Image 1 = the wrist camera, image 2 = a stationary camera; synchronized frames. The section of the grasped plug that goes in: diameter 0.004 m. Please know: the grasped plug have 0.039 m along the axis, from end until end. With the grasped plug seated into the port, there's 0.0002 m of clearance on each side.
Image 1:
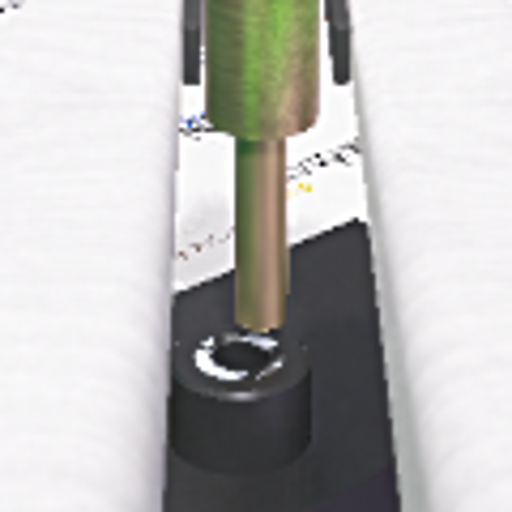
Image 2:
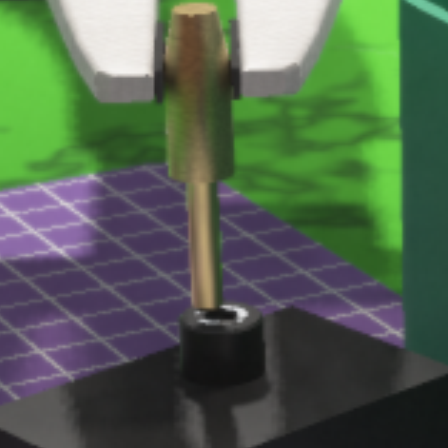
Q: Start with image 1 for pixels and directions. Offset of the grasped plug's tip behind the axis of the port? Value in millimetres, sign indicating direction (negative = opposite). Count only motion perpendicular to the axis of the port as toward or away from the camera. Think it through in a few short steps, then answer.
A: Image 1: lower end at (260, 323), port at (239, 356)
Image 2: lower end at (207, 307), port at (221, 315)
Let g be the gap along the axis, d the offset away from image 1's camera, and s the offset to the right in image 1
s ≈ 1.6 mm
In image 1 it looks 2.6 mm out along the axis: 0.85 g + 0.53 d = 2.6
In image 2 it looks 1.0 mm out along the axis: 0.93 g - 0.36 d = 1.0
Solving: g = 1.8 mm, d = 2.0 mm
Final answer: 2.0
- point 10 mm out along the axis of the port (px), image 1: (238, 244)
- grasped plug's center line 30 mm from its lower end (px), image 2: (197, 80)
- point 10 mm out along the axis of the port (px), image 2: (218, 241)
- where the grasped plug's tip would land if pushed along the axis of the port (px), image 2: (208, 321)
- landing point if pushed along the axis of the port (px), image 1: (260, 343)
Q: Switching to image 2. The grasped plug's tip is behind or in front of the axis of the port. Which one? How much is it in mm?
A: in front, 1.9 mm
